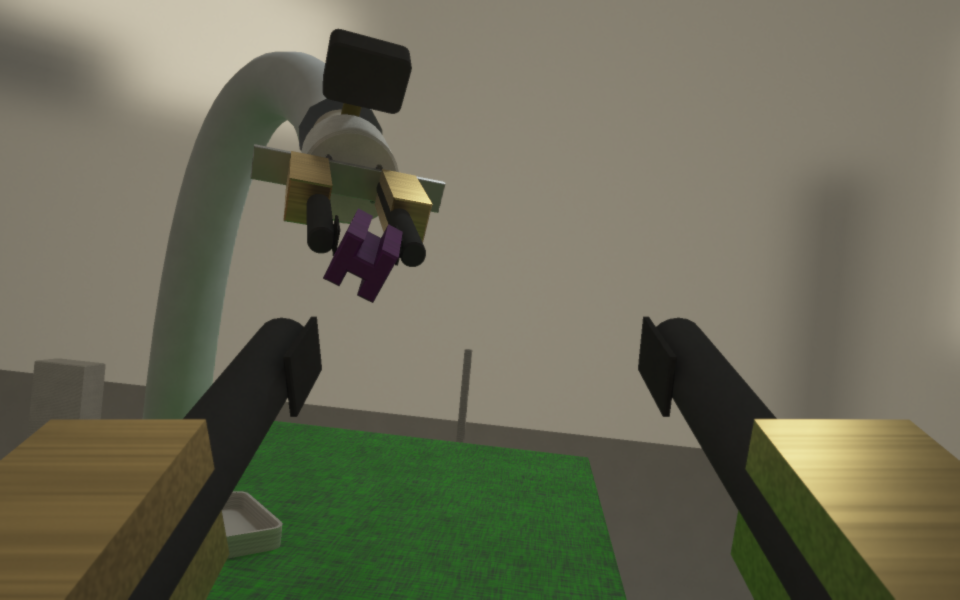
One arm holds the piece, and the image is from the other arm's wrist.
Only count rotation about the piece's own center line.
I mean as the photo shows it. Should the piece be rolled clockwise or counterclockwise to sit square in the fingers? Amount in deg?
counterclockwise, 16.2 degrees
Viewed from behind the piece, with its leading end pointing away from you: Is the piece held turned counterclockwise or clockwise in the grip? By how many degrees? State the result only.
counterclockwise, 16.2 degrees
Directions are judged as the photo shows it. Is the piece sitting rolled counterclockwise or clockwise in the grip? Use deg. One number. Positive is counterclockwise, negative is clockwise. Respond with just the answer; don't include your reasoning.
-16.2
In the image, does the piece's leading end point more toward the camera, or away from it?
toward
